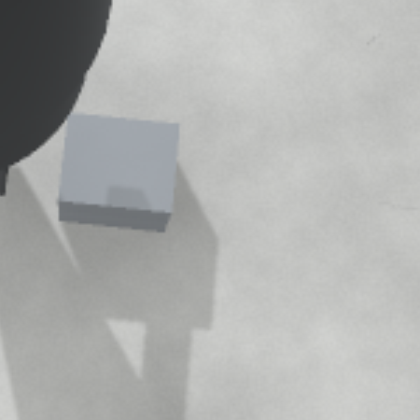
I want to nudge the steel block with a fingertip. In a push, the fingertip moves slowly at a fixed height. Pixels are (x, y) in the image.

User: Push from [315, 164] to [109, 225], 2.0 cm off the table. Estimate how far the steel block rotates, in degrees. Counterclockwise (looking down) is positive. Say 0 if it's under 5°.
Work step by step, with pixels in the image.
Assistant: In the image, it goes mostly left.
The center of mass is at [117, 174]. Projected to the push's height, it's at [118, 168].
The push's line passes below the center of mass.
Pushing left, below the center of mass, turns it clockwise.
Answer: -29
